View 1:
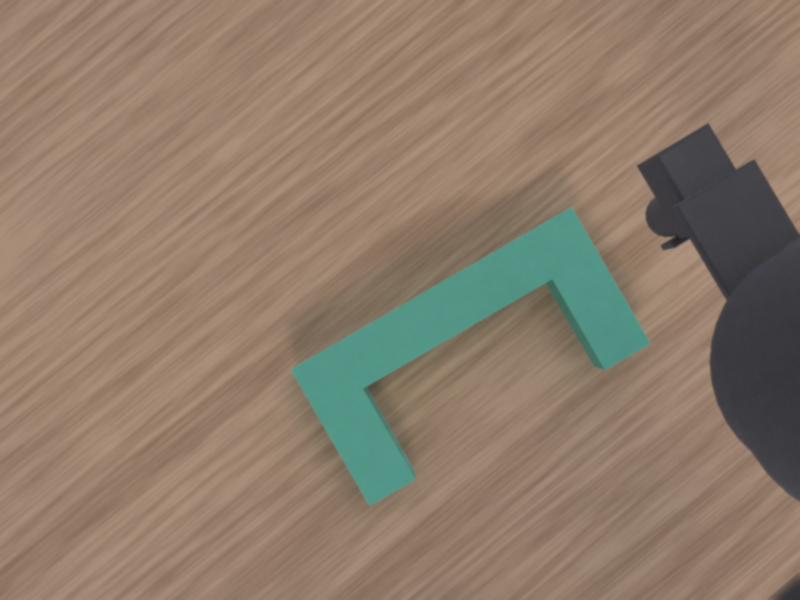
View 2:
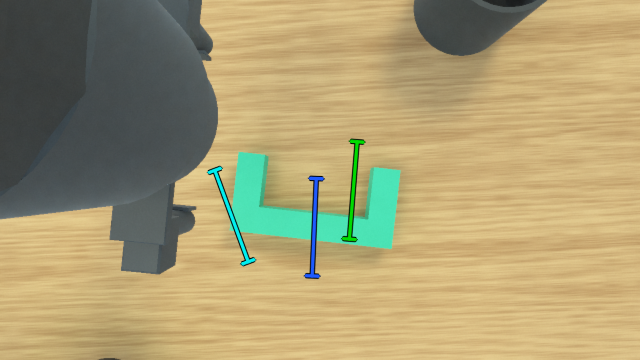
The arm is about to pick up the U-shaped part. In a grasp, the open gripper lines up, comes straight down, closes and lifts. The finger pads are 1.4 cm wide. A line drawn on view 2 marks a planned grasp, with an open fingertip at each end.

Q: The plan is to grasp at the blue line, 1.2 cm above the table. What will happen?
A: It's held firmly, and lifts cleanly.
